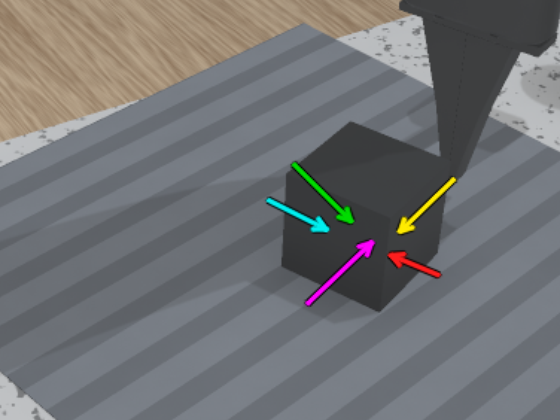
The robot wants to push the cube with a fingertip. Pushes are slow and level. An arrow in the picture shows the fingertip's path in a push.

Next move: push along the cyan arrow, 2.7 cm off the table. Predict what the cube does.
It slides, and turns counterclockwise by about 15° (seen from above).
